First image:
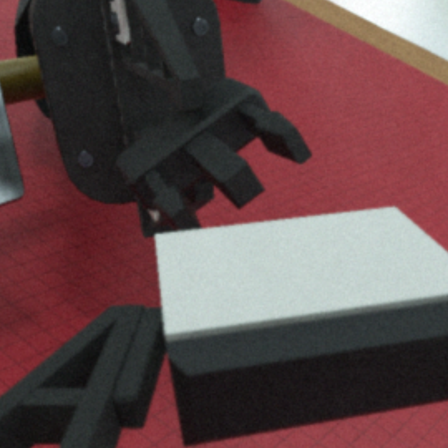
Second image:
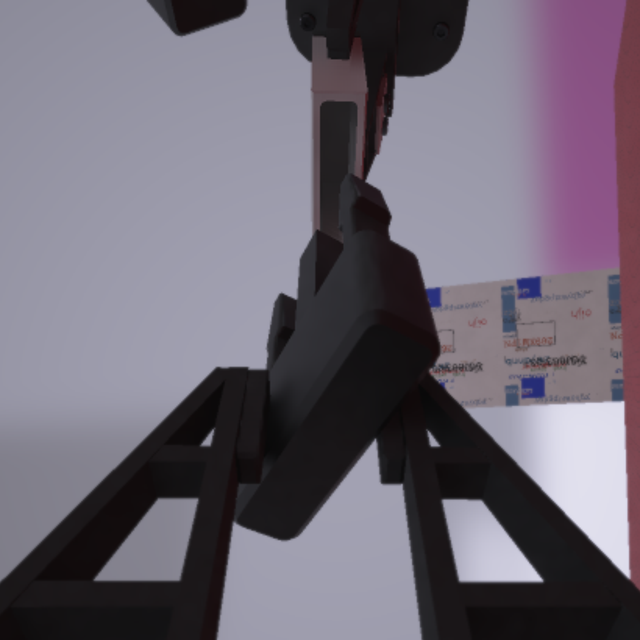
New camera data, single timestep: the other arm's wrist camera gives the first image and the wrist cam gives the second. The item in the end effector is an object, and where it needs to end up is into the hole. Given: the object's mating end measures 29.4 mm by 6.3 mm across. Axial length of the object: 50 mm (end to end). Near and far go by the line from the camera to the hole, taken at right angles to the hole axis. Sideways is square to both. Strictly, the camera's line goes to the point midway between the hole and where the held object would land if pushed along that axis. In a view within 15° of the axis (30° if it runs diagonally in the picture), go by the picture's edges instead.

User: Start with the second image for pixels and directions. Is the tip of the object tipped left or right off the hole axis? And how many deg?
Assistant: 0°
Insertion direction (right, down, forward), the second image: [-0.02, -0.73, 0.68]
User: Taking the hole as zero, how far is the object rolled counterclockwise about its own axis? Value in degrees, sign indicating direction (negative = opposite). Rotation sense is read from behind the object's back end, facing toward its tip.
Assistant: -28
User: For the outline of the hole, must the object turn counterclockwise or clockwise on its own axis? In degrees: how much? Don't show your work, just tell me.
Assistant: Counterclockwise, 28°
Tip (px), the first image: (243, 186)
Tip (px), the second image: (324, 251)
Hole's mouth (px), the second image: (337, 180)
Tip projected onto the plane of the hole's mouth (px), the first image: (271, 237)
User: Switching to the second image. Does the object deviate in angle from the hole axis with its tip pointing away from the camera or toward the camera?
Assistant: Away
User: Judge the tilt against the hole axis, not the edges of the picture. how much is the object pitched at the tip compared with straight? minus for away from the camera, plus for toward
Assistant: -8°
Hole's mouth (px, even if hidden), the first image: (281, 254)
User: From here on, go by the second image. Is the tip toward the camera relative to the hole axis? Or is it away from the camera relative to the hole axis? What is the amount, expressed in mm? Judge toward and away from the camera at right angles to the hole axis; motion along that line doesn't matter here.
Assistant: Toward, 1 mm
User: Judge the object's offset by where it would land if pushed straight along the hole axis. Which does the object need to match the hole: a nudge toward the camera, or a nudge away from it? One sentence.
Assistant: It needs a nudge away from the camera.
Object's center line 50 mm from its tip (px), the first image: (182, 133)
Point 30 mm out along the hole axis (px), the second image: (340, 265)
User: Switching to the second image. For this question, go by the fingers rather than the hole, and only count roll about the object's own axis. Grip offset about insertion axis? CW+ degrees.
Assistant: +28°
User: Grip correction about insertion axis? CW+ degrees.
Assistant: -28°
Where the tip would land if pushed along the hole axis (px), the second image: (324, 174)
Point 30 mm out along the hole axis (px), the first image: (249, 196)
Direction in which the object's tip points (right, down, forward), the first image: [0.38, 0.46, -0.80]
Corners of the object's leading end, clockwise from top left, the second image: (348, 171), (382, 191), (304, 320), (273, 305)
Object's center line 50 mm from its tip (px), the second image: (324, 446)
